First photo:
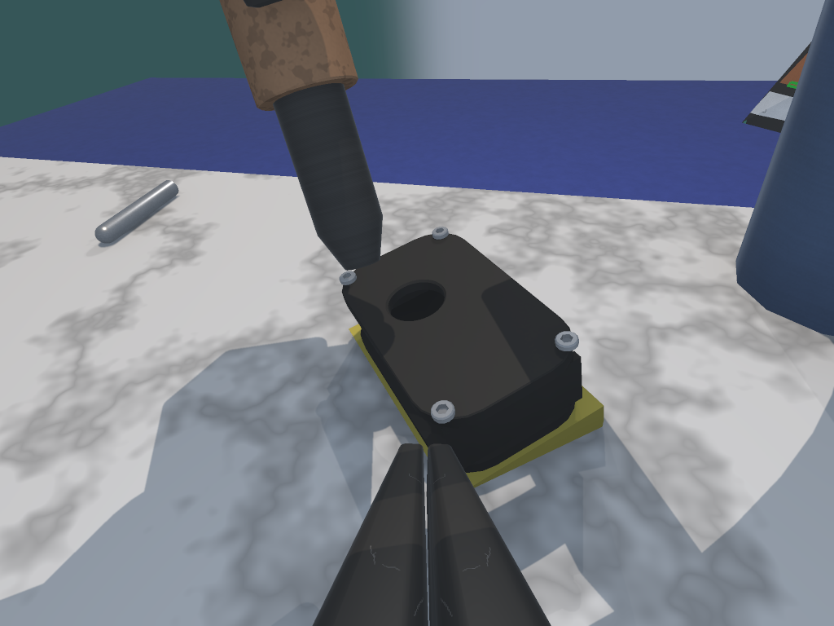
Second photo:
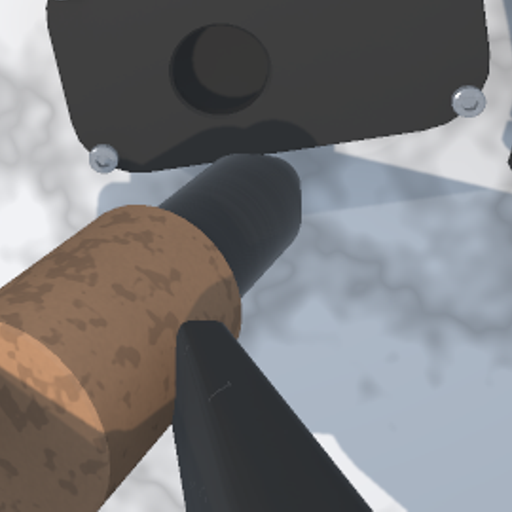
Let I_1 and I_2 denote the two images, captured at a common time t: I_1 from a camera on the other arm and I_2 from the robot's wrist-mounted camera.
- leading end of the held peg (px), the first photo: [362, 264]
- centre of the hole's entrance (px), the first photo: [415, 299]
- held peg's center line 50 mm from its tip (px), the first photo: [306, 88]
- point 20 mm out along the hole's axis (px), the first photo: [401, 253]
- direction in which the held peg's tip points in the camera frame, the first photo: [0.27, 0.92, 0.28]
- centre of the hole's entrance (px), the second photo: [220, 72]
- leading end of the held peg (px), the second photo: [273, 183]
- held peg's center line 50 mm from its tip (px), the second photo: [150, 295]
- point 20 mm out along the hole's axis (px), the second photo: [220, 106]
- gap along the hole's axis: 27.6 mm
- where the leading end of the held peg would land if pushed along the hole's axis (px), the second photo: [266, 127]
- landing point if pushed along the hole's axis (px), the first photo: [387, 329]

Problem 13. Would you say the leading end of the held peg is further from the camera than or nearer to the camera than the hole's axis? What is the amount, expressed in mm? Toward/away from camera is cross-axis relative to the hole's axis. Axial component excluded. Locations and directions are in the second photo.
further, 13.3 mm

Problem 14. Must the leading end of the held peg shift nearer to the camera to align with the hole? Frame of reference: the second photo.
yes

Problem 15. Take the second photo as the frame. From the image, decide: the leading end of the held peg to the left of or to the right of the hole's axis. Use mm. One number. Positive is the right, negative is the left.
+9.2

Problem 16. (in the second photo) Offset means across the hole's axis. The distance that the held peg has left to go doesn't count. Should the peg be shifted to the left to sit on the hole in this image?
Yes

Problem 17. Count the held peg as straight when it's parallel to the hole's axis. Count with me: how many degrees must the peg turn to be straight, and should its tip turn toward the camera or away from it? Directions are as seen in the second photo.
4.7 degrees, toward the camera.

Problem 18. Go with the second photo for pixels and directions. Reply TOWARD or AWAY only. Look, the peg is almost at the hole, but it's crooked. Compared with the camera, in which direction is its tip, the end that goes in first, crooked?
AWAY

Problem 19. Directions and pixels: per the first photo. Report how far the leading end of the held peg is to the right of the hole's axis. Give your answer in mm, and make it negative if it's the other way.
-12.4

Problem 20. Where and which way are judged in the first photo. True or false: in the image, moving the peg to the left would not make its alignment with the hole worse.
False
